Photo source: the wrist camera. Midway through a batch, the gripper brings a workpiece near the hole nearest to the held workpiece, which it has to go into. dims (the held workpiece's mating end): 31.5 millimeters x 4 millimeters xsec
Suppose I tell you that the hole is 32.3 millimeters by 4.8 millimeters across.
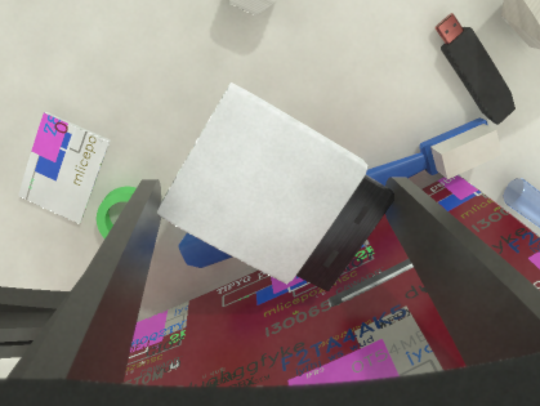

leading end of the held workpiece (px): [360, 242]
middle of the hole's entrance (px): [381, 277]
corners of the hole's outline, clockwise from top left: [327, 298], [429, 247], [436, 254], [330, 308]
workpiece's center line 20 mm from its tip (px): [296, 207]
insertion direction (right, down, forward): [0.45, 0.86, 0.23]
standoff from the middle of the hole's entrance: 15 mm
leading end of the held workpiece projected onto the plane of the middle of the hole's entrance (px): [379, 284]
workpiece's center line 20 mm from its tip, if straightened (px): [330, 178]

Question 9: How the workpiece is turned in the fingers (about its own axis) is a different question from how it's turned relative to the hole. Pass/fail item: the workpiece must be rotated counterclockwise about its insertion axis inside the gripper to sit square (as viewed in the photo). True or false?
True

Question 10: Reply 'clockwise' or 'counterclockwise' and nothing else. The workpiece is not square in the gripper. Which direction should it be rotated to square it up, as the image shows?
counterclockwise

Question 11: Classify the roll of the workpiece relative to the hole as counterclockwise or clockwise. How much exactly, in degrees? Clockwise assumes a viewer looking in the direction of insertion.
0.8 degrees clockwise

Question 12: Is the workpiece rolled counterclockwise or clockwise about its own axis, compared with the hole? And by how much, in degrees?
0.8 degrees clockwise

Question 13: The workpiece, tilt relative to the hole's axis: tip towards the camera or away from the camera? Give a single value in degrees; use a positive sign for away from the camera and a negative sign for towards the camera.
-0.9

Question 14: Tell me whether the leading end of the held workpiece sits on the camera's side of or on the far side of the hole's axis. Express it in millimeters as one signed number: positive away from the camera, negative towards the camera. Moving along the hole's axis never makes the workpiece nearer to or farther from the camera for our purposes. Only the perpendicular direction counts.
-2

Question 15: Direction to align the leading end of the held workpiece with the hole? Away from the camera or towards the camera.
away

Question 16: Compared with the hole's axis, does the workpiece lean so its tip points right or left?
right
